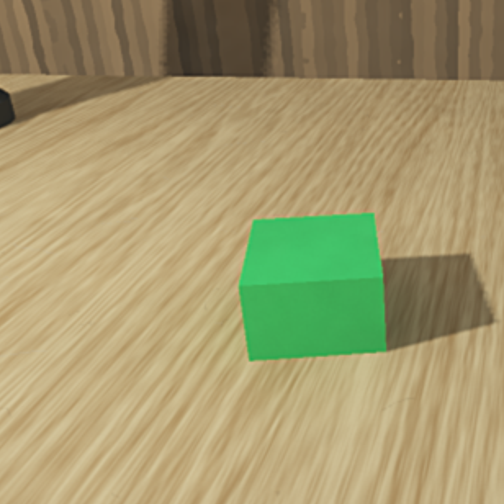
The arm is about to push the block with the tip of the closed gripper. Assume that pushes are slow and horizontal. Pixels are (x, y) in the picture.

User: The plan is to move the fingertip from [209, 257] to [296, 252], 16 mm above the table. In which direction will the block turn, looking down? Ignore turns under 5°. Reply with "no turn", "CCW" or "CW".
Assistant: CW
